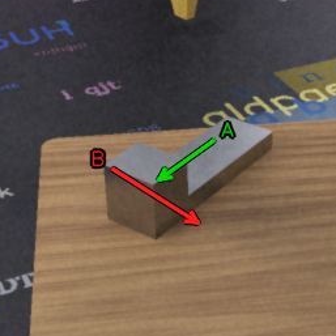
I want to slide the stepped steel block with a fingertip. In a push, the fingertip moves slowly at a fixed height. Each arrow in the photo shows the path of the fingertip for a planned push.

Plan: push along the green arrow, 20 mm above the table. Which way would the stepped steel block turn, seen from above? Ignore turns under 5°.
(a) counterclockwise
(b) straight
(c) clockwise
b
